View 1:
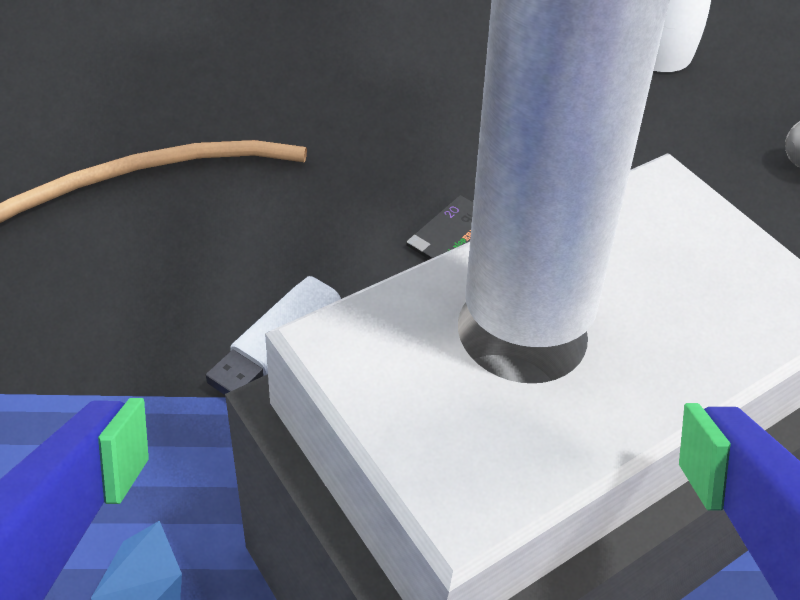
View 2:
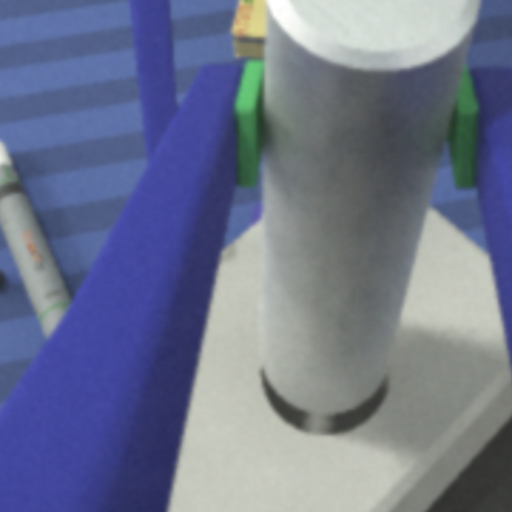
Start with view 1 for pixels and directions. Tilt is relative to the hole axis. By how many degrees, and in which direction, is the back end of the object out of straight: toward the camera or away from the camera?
3.8°, away from the camera
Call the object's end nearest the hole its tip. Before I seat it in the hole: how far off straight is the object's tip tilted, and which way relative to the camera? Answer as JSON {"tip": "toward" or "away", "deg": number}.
{"tip": "toward", "deg": 3.8}
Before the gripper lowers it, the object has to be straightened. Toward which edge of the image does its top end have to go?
Right
